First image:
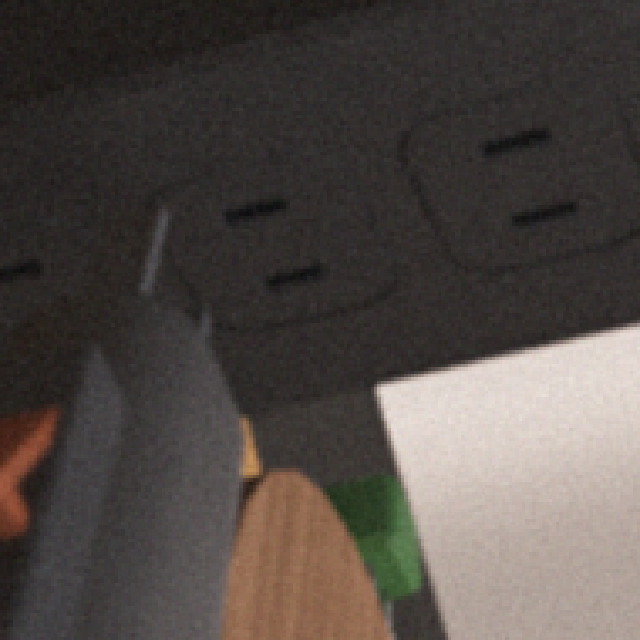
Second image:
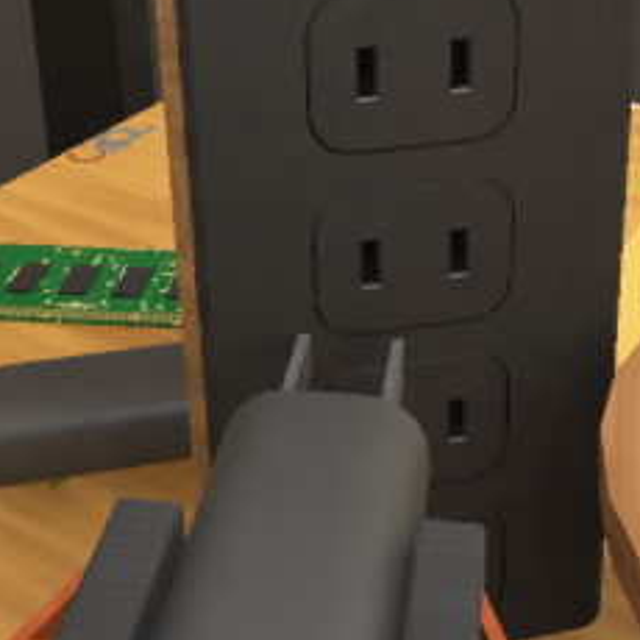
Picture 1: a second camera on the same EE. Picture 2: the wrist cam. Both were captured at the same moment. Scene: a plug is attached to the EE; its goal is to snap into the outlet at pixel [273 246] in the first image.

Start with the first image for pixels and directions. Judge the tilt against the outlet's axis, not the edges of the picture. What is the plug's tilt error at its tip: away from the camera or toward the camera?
The tip is off by 17° away from the camera.

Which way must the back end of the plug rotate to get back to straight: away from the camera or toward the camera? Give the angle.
Away from the camera, 17°

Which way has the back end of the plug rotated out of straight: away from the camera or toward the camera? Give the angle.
Toward the camera, 17°

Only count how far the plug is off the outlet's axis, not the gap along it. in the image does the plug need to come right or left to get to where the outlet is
right

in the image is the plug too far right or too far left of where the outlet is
too far left

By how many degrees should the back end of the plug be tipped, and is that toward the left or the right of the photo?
7°, toward the right.

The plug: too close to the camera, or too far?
Too close

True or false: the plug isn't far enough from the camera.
True
